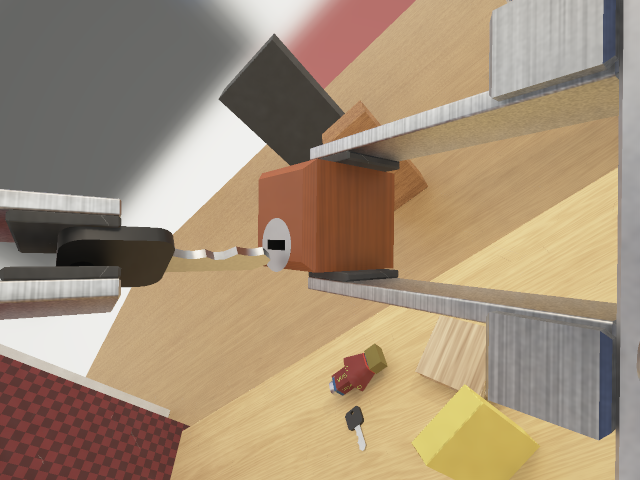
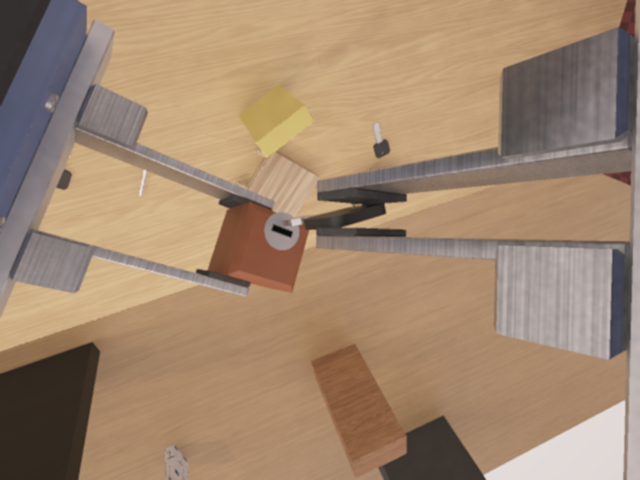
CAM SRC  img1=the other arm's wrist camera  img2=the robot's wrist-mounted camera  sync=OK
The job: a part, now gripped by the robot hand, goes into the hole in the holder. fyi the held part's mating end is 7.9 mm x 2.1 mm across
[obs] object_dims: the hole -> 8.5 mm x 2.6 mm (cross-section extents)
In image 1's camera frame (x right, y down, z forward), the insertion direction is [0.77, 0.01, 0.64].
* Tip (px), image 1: (267, 258)
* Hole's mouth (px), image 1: (275, 244)
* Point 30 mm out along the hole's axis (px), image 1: (151, 244)
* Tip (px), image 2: (287, 221)
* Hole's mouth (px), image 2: (282, 231)
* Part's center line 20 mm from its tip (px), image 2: (317, 218)
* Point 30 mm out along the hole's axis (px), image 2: (326, 226)
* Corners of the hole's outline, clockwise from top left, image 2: (273, 223), (293, 231), (291, 238), (271, 230)
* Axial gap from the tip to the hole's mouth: 2 mm
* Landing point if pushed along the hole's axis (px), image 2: (284, 222)
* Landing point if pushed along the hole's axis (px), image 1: (275, 258)

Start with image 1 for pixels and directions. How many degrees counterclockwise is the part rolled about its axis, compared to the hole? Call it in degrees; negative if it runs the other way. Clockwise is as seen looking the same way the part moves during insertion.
33

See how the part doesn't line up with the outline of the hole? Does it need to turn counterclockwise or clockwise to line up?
clockwise

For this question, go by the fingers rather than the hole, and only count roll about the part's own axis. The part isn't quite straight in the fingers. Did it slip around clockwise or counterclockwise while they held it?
It slipped around counterclockwise, 15 degrees.

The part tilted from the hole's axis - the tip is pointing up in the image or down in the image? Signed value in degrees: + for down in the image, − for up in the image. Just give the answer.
1

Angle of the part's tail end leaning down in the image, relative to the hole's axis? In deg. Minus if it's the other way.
-1

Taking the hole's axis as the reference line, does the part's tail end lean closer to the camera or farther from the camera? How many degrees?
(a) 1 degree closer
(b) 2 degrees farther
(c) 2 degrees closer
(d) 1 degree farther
b

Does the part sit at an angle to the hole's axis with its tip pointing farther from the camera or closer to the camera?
Closer

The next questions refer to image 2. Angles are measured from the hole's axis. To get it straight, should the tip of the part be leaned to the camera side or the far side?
Lean it 2° to the far side.
